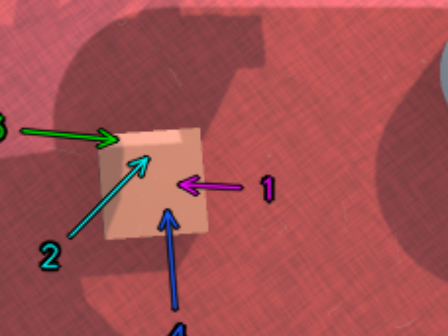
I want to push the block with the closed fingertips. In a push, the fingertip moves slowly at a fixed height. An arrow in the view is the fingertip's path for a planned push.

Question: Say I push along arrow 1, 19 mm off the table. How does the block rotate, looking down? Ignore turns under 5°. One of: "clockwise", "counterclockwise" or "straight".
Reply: straight

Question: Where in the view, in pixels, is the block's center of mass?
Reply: (150, 185)

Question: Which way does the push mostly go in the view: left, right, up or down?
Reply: left

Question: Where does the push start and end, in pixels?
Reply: From (240, 187) to (181, 184)
